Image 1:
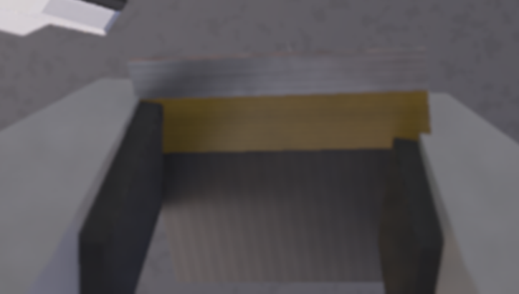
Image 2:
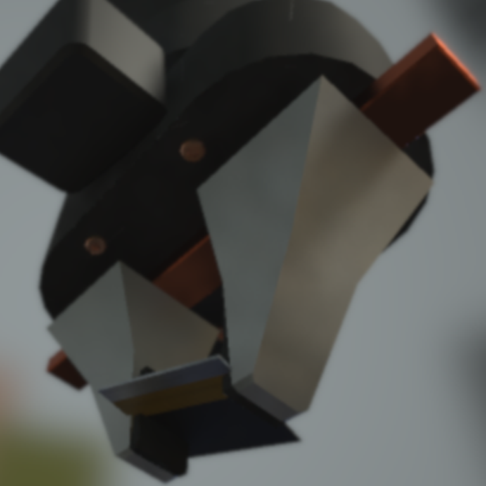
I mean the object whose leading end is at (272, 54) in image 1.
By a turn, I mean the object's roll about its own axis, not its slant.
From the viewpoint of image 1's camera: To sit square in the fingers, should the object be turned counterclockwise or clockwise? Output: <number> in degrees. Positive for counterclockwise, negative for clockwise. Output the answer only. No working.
+10
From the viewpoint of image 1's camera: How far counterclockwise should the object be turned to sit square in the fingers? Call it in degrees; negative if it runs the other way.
+10
